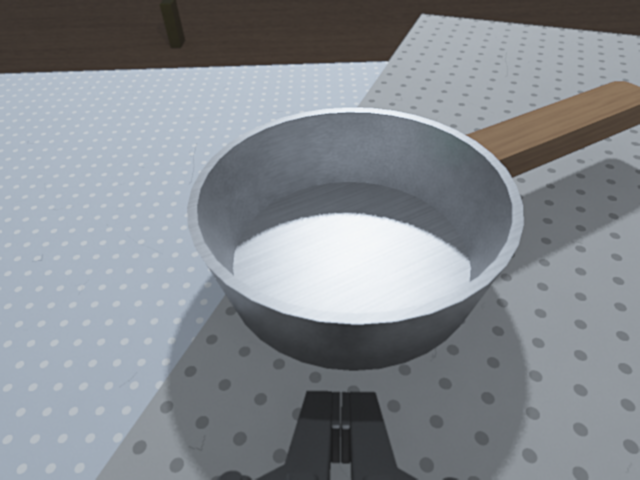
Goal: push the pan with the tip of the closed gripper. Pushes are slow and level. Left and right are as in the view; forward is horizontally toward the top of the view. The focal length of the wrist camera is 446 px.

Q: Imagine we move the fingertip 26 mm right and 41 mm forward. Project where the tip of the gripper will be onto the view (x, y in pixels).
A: [405, 301]

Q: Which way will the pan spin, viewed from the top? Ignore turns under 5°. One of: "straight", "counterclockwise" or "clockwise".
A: counterclockwise

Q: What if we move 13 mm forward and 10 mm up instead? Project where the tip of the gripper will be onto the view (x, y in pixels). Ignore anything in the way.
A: [339, 353]

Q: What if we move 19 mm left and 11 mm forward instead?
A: [284, 377]

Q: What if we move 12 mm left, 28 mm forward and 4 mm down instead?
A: [304, 338]
